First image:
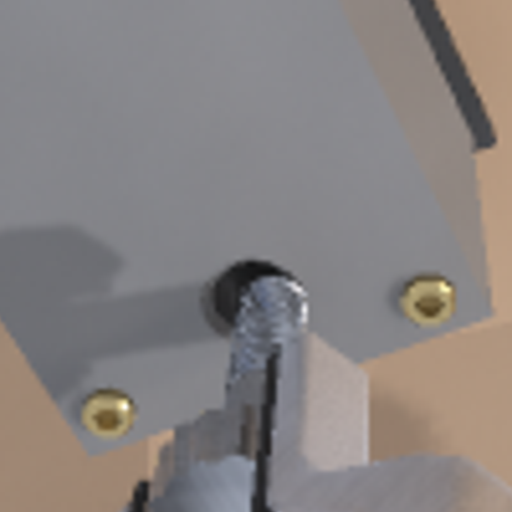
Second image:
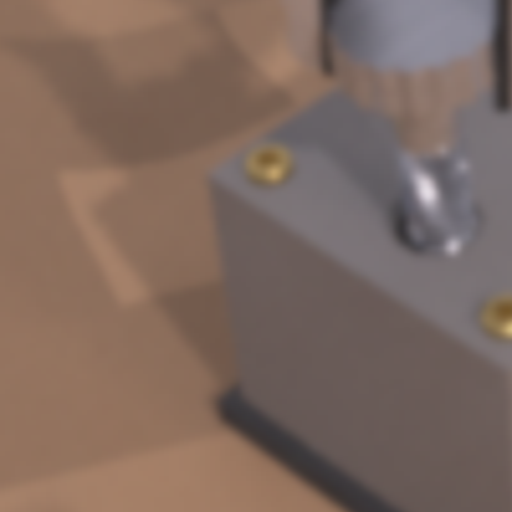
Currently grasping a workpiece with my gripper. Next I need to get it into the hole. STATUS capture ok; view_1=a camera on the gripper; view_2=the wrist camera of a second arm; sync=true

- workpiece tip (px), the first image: (273, 303)
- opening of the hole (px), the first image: (253, 303)
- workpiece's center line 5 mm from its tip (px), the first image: (270, 333)
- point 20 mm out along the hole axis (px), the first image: (236, 429)
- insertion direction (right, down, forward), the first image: [0.01, -0.39, 0.92]
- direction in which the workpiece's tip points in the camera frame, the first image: [0.01, -0.43, 0.90]
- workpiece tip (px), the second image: (442, 229)
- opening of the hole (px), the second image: (433, 220)
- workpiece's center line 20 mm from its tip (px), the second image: (425, 99)
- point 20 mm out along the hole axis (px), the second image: (424, 88)
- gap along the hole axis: 0.3 mm
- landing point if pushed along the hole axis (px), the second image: (443, 231)
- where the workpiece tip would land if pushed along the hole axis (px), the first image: (273, 301)
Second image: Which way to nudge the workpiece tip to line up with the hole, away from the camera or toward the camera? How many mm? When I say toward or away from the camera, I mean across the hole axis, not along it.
away, 2.0 mm
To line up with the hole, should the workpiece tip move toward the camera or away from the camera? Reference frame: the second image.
away
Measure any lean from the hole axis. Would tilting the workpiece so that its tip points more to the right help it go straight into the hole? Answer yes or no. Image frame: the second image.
no
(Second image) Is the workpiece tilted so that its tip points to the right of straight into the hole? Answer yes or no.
yes
